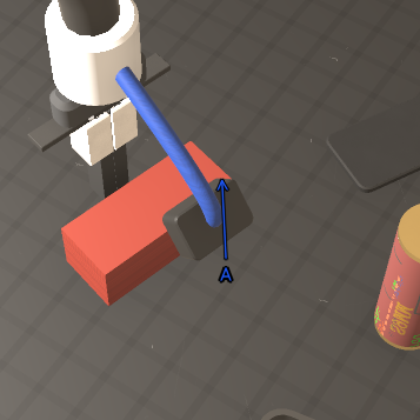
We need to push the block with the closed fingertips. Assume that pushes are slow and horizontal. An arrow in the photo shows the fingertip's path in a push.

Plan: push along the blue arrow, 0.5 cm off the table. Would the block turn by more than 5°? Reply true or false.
true
